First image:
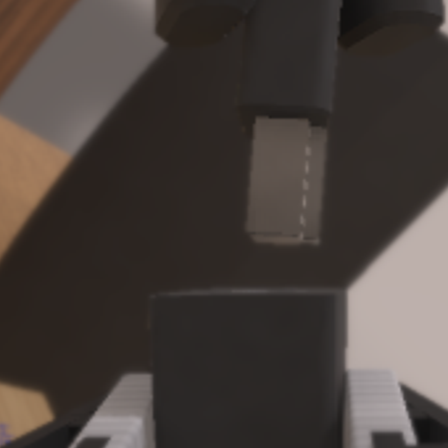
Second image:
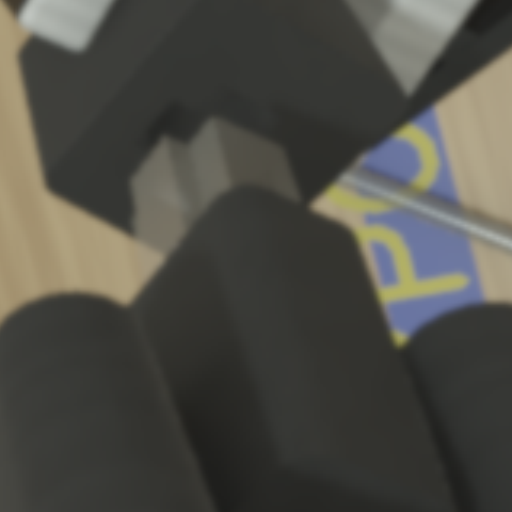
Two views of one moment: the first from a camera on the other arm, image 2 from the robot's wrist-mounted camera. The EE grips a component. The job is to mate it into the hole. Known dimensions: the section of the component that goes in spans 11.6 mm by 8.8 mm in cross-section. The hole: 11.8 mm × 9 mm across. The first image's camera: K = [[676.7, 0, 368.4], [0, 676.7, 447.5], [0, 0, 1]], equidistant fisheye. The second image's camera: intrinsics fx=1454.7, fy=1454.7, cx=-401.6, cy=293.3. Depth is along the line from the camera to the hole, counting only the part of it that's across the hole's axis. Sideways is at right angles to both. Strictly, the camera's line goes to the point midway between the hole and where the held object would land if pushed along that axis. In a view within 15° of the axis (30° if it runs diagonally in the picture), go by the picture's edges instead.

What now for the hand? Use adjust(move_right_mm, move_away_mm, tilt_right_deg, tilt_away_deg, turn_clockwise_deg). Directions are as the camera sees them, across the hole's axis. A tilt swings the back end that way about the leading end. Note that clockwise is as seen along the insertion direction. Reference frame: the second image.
adjust(0.9, 1.2, 4, 1, 6)
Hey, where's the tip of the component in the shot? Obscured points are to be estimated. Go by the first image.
x=276, y=239
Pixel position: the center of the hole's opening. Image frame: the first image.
x=264, y=290
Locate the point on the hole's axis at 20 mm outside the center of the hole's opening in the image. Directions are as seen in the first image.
x=266, y=139
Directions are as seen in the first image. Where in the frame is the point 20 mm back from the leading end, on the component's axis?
x=287, y=92
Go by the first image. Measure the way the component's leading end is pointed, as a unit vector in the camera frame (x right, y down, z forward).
[-0.07, 0.98, 0.21]
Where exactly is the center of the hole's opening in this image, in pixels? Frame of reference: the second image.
x=204, y=150
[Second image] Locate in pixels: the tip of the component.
x=205, y=182
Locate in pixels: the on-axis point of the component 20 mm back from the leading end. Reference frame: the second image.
x=238, y=325
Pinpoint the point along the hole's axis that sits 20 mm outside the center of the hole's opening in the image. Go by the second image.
x=256, y=279
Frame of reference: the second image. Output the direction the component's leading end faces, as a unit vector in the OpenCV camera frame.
[0.20, -0.59, 0.78]
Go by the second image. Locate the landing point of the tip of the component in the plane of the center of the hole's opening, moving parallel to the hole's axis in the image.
x=190, y=143
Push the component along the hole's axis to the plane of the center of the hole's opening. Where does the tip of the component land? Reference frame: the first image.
x=275, y=290
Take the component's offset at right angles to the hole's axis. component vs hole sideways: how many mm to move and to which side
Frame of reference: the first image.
1 mm, left
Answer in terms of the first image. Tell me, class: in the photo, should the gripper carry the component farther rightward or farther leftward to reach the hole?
It should carry it farther leftward.
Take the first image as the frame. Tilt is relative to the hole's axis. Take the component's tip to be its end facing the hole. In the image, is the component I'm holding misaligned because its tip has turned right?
No
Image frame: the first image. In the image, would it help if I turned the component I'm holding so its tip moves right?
Yes
